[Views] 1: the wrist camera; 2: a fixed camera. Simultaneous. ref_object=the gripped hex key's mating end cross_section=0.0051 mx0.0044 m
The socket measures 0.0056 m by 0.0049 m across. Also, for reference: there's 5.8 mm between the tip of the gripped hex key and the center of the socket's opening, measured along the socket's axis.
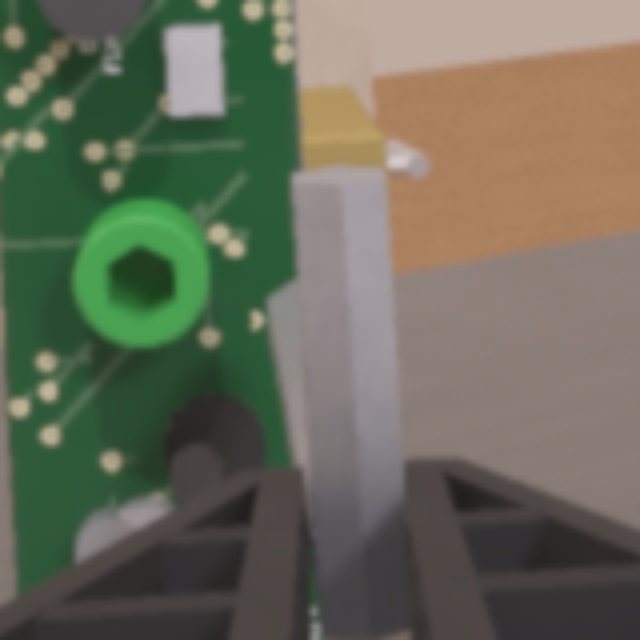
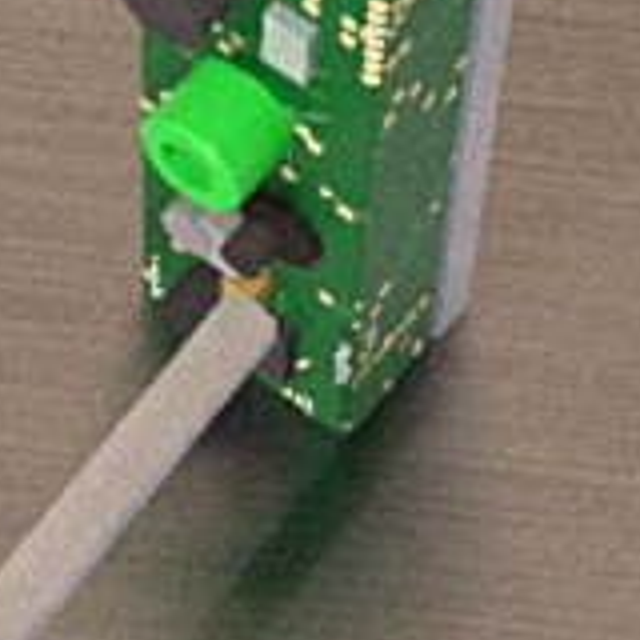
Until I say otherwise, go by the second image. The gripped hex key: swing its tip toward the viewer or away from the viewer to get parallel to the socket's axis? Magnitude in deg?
0°

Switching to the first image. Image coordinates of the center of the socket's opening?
[141, 283]

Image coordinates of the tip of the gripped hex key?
[299, 314]

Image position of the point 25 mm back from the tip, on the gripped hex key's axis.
[322, 408]

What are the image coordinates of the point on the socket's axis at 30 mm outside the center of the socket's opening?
[123, 383]

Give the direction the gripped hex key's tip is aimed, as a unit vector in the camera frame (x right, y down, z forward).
[-0.07, -0.06, 1.00]

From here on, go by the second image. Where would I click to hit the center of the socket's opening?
[187, 167]

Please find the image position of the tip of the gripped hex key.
[254, 311]

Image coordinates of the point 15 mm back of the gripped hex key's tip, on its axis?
[133, 461]

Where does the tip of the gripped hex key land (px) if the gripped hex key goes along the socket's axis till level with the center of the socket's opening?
[302, 258]

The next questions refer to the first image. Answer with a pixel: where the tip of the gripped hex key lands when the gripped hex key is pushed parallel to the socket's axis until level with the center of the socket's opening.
[297, 296]

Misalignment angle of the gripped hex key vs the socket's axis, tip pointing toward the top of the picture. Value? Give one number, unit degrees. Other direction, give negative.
1

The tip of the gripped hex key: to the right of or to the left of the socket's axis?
right

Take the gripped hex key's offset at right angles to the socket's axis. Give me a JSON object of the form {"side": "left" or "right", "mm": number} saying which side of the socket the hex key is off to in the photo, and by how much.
{"side": "right", "mm": 11.1}
